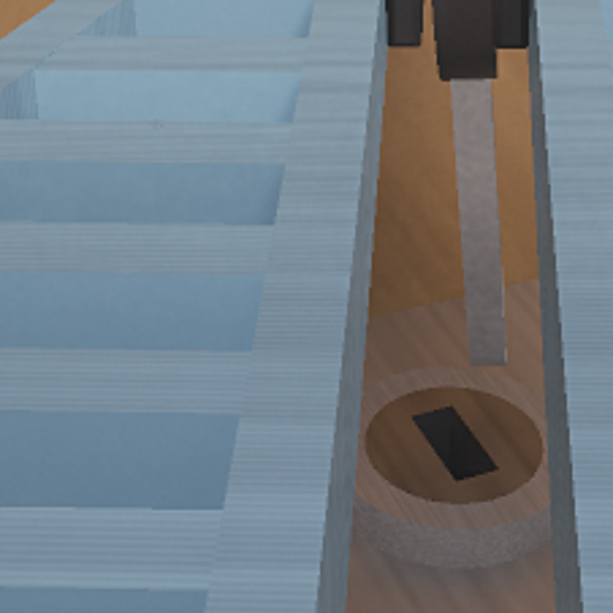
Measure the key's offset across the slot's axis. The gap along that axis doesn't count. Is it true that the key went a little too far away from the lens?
Yes
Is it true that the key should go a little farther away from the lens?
No
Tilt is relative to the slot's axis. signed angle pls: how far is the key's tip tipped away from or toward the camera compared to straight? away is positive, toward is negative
+8°
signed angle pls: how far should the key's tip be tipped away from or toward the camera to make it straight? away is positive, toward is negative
-8°
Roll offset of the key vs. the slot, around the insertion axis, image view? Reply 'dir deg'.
cw 26
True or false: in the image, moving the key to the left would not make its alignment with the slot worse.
True
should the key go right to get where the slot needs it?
no
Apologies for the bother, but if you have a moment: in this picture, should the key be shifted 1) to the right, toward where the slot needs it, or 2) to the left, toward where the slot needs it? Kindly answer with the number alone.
2
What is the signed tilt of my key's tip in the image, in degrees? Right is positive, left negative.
5°
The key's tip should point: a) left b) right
a
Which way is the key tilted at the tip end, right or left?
Right
